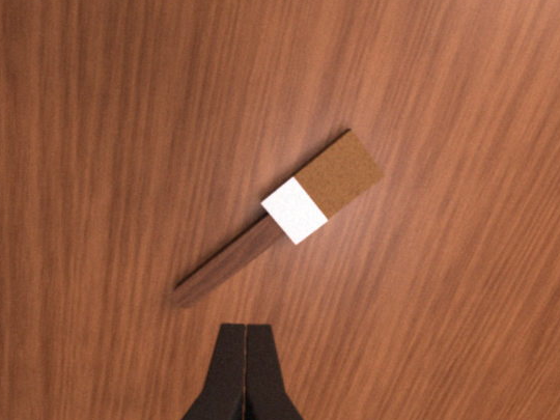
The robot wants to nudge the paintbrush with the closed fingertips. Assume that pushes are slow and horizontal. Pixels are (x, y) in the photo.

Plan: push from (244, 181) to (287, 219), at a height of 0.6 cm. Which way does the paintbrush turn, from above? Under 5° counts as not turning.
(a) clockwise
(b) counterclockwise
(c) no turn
a
